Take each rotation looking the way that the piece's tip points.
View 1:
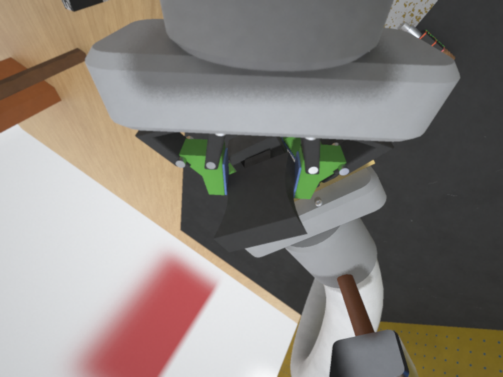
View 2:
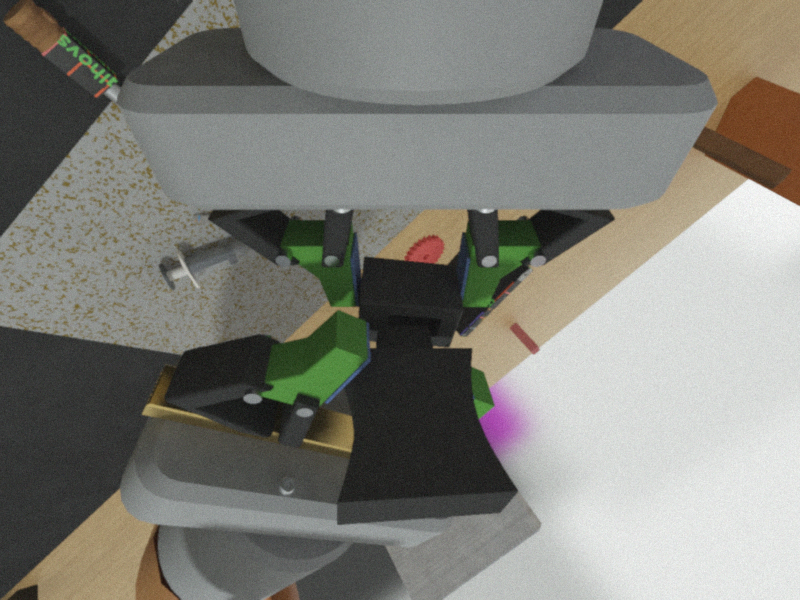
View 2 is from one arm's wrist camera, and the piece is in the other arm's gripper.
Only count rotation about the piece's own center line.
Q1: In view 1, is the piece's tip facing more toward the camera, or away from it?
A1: away

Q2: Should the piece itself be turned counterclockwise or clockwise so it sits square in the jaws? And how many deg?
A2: clockwise, 30 degrees
